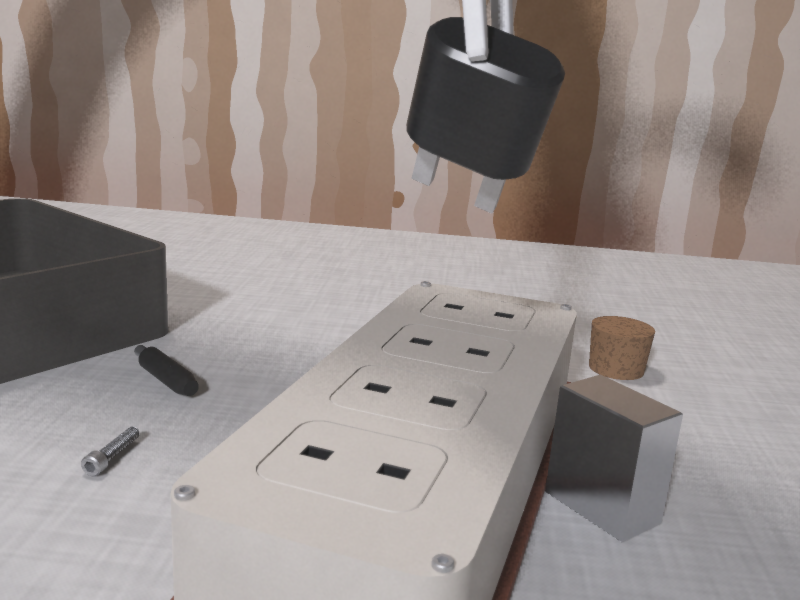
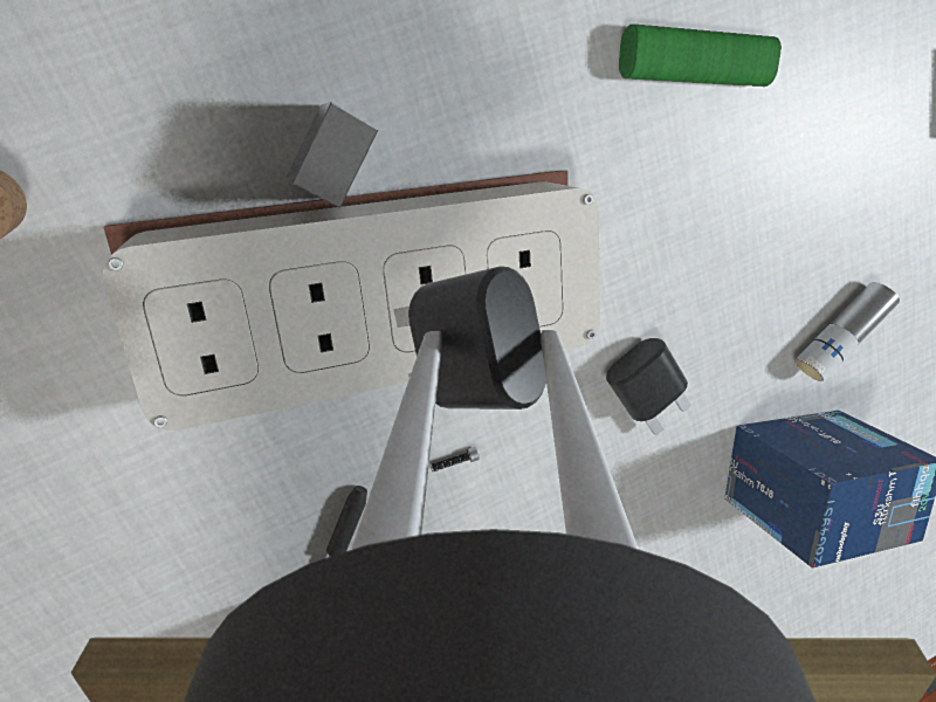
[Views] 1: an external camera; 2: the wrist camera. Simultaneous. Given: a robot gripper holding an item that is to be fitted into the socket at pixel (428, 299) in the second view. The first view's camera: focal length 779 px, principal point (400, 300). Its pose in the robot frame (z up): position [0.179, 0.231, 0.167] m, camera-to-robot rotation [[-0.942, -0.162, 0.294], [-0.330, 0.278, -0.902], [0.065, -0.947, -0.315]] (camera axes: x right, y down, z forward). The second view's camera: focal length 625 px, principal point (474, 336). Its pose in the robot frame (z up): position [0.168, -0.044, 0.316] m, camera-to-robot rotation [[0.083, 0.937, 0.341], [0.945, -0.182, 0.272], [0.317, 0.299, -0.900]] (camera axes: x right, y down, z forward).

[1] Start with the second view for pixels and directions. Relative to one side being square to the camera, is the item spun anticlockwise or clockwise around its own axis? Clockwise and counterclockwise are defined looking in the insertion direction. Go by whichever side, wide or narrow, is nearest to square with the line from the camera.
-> Anticlockwise
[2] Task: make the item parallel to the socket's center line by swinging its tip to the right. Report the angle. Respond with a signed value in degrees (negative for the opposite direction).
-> 24
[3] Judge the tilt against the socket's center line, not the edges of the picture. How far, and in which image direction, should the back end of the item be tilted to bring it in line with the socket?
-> 24° to the left
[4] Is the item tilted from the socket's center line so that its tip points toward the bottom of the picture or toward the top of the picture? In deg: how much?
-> 18 degrees down
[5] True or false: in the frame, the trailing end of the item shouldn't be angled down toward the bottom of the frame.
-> False
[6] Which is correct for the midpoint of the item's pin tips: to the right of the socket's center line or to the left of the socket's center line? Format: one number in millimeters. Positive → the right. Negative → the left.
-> -23.3
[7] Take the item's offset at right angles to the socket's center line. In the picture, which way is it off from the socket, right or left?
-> left
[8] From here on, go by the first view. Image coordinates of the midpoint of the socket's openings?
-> (409, 394)
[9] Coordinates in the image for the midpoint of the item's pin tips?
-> (453, 193)
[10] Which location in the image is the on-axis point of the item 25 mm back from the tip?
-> (472, 130)
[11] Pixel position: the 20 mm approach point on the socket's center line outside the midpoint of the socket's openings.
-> (414, 336)
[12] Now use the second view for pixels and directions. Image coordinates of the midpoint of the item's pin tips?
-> (406, 349)
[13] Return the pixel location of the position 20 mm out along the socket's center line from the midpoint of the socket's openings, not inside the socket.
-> (440, 311)
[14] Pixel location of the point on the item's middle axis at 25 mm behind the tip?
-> (453, 344)
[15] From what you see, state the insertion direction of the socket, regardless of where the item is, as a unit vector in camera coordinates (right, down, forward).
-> [-0.32, -0.30, 0.90]
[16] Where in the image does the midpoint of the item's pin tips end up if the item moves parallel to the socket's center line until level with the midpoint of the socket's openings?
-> (374, 303)
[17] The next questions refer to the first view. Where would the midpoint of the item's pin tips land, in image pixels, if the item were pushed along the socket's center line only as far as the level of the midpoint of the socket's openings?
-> (438, 369)
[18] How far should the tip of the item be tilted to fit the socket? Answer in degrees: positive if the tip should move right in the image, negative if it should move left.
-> +9°
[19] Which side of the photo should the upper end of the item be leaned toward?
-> The left.
